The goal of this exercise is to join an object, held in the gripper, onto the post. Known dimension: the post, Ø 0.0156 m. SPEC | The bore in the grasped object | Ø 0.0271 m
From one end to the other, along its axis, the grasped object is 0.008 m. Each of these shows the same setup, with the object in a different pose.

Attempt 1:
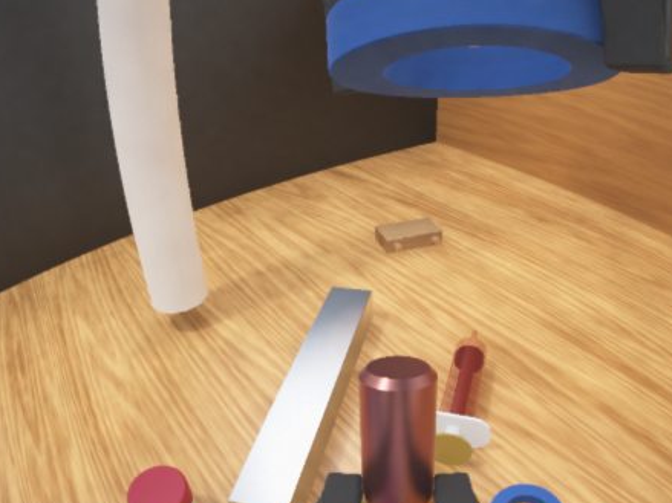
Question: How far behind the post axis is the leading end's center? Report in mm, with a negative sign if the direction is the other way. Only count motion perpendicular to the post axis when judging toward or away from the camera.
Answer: -16
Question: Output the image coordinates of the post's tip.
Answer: (397, 366)

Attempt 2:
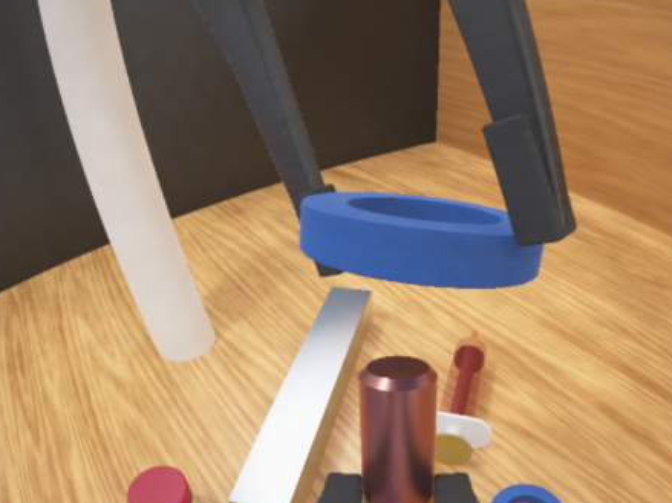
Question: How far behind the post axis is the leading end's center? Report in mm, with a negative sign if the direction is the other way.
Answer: -2
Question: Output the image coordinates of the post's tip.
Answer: (397, 366)

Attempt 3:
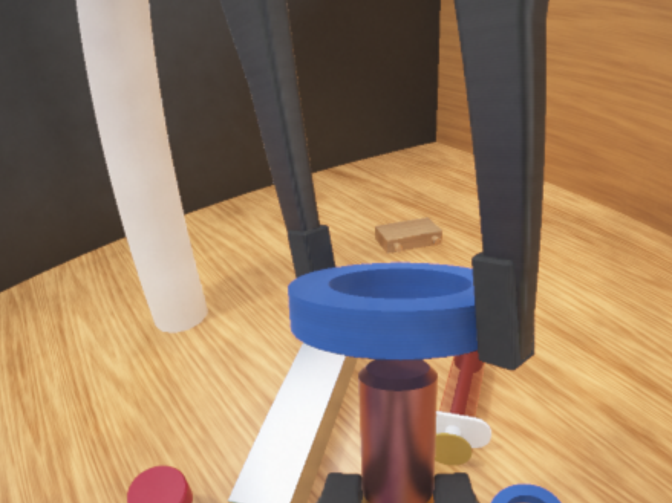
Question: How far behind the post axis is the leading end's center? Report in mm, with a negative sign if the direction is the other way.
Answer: 3
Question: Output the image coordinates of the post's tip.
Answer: (397, 366)

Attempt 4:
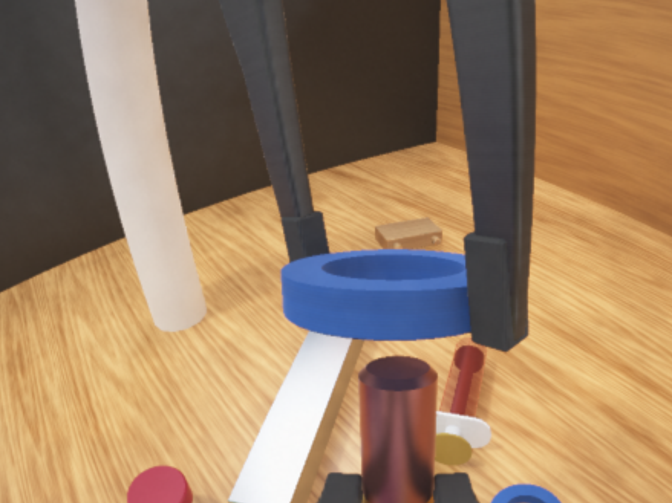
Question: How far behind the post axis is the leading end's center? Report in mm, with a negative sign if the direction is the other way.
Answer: 3
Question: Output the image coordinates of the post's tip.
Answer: (397, 366)

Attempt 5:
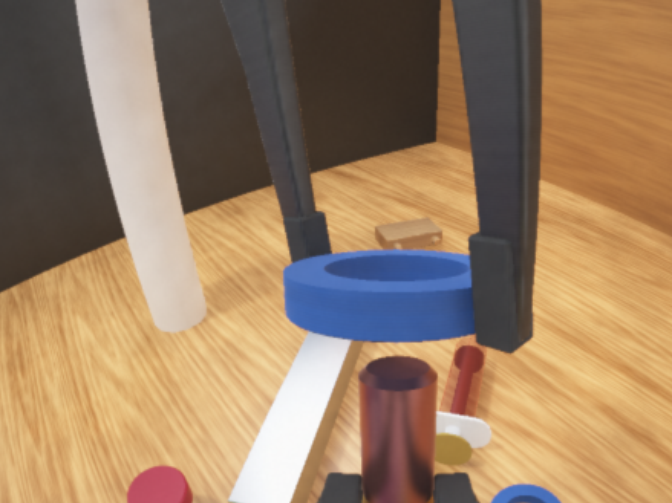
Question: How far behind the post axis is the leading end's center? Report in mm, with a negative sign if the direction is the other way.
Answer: 3
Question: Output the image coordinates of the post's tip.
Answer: (397, 366)

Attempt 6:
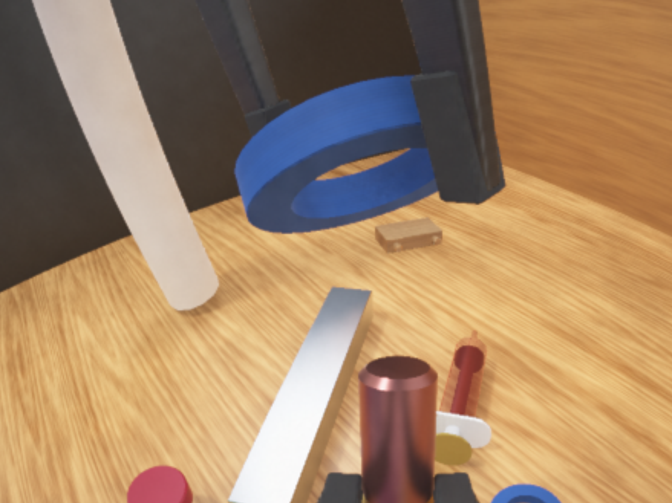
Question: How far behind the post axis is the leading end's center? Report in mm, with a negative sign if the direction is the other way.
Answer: -4
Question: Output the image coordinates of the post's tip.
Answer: (397, 366)

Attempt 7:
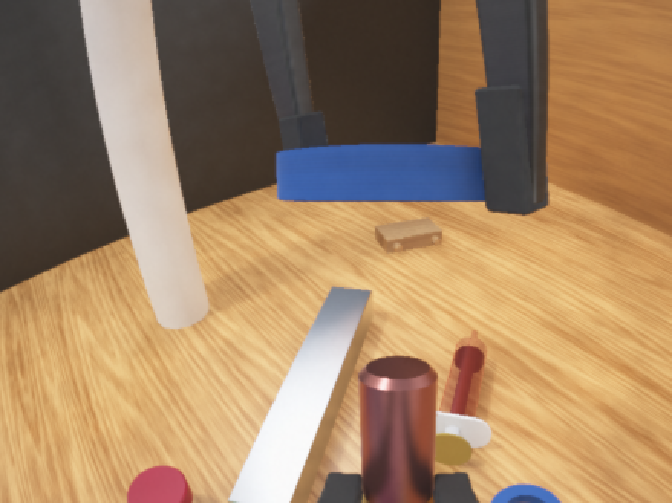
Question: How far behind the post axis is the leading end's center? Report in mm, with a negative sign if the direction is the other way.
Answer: 0
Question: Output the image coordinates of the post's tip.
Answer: (397, 366)

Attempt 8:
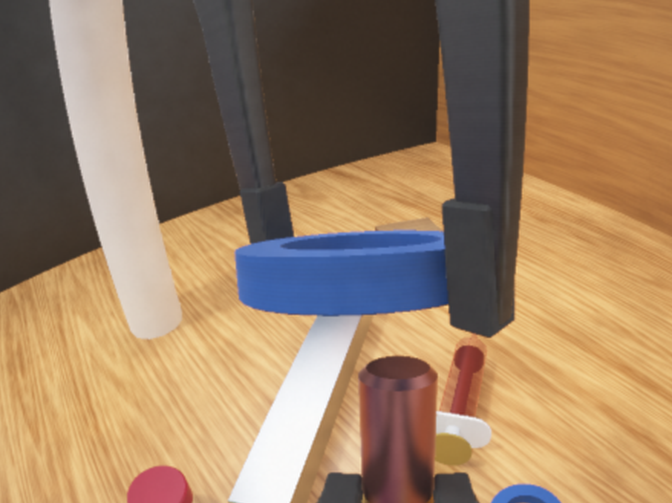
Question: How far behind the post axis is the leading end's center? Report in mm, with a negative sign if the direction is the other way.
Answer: -6
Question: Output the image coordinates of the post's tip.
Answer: (397, 366)
